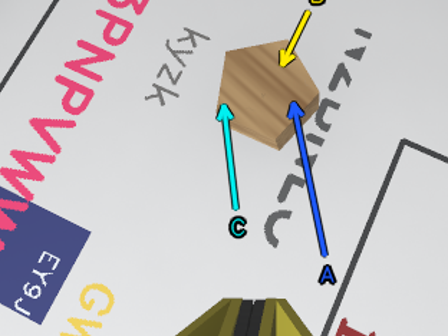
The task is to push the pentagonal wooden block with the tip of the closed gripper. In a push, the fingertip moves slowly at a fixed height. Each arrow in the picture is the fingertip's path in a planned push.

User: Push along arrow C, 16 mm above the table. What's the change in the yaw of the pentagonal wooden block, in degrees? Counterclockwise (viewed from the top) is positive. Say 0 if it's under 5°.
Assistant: -29
